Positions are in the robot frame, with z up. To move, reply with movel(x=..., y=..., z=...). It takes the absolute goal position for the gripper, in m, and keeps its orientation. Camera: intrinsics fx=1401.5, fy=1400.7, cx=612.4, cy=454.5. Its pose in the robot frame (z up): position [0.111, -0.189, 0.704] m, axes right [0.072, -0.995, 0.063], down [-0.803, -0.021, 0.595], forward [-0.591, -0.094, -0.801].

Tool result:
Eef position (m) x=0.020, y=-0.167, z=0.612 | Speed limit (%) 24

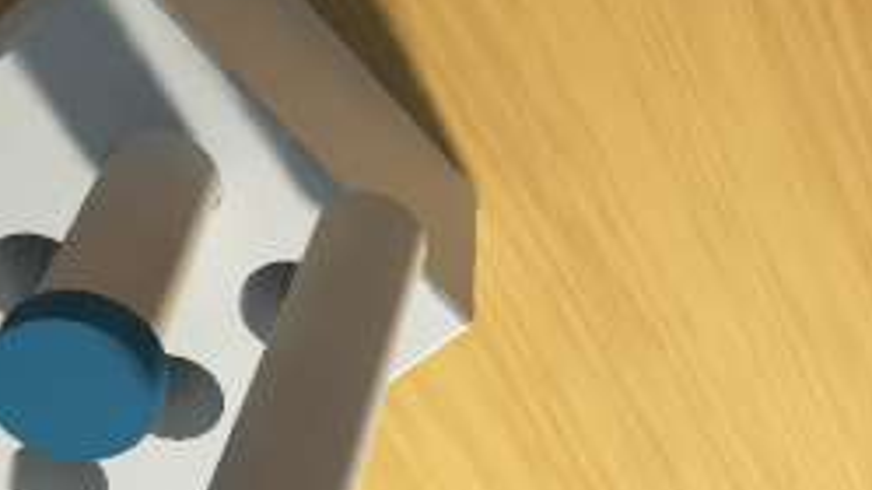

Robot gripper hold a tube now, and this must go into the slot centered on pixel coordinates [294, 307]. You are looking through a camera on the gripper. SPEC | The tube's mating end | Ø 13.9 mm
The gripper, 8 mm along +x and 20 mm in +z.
movel(x=0.028, y=-0.167, z=0.632)
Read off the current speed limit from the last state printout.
24%
